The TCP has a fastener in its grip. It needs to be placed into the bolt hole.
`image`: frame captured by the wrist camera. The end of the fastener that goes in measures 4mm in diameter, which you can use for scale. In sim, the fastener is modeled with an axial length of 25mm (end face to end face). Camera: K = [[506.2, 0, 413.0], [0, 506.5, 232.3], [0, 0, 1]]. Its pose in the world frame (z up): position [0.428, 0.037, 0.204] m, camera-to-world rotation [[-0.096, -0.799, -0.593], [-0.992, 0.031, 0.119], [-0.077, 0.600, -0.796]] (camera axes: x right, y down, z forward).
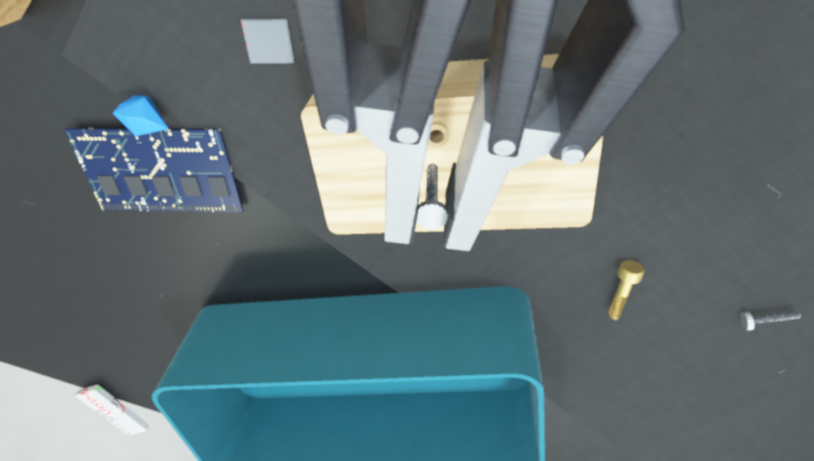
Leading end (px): (432, 167)
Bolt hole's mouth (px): (436, 136)
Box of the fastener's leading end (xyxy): [426, 162, 438, 172]
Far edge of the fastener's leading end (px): (431, 172)
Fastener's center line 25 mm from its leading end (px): (431, 216)
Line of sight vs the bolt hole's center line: 26.2°
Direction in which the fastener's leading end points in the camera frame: [0.04, -0.67, 0.74]
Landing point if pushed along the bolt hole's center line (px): (434, 143)
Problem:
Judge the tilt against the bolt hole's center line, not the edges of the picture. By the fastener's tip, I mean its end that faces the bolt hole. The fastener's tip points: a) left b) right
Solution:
a
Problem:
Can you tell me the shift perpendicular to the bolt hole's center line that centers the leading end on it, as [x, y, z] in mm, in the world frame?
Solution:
[2.7, -0.8, 0.0]
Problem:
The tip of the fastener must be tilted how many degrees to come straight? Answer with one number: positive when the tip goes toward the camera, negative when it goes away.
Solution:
-4.7°
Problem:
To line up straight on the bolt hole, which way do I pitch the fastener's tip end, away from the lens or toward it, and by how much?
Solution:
Away from the lens, 4.7°
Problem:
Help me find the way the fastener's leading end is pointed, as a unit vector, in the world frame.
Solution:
[0.09, 0.03, -1.00]
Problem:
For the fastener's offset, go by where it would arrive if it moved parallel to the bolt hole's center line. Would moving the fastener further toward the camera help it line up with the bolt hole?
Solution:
Yes
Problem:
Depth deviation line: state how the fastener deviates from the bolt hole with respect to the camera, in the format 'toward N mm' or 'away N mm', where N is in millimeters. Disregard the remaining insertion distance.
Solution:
away 3 mm
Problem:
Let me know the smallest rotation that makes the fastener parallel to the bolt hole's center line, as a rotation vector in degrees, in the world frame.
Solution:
[-2, 5, 0]
